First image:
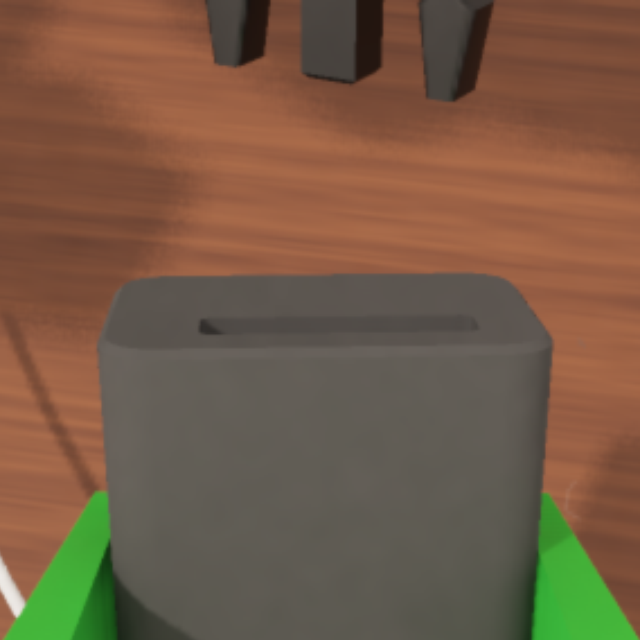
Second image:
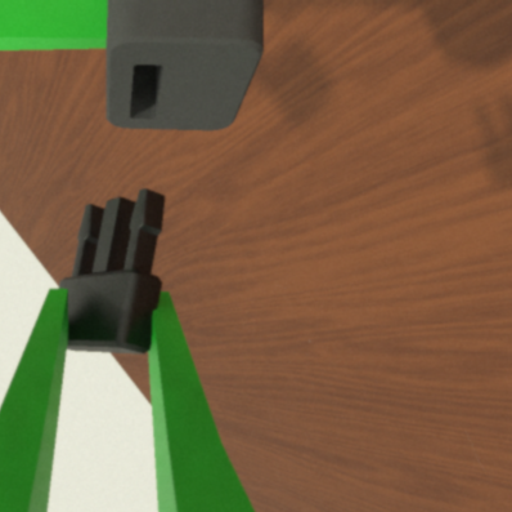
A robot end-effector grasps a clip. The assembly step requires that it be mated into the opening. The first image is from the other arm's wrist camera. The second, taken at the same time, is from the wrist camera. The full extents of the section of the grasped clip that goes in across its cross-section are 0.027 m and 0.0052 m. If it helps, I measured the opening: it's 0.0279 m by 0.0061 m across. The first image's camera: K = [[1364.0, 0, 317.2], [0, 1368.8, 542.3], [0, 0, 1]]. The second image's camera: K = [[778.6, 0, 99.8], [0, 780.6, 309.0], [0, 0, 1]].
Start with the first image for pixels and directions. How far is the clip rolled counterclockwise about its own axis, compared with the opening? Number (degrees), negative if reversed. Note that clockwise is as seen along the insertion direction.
-32

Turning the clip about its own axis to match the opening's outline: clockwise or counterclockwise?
Counterclockwise

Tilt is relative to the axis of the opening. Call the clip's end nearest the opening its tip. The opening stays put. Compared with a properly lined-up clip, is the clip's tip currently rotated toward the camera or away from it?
The tip is rotated 9° away from the camera.

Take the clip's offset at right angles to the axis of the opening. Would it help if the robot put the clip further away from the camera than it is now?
Yes

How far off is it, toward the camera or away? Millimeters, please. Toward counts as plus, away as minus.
+4.1 mm

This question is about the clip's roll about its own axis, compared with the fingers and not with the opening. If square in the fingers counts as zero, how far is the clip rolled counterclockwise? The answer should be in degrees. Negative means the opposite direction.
-32

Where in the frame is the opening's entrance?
[338, 324]

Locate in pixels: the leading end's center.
[341, 75]

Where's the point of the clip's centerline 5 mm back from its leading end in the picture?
[342, 17]

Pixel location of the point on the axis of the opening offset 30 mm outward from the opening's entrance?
[340, 1]

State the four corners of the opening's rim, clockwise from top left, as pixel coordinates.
[199, 318], [472, 314], [481, 331], [197, 334]

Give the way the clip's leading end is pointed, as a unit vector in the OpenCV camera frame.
[-0.01, 0.83, 0.55]

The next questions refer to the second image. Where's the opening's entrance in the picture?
[145, 93]

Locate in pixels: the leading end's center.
[123, 200]

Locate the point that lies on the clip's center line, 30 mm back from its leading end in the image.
[96, 339]

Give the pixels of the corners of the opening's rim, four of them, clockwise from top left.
[133, 64], [164, 65], [155, 119], [129, 118]

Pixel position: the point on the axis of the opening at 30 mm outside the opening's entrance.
[142, 229]

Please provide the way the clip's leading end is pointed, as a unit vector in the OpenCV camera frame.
[0.19, -0.97, 0.14]

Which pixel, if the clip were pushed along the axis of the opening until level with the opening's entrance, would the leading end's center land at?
[126, 93]

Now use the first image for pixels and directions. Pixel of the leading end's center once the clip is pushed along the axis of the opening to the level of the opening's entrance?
[339, 336]
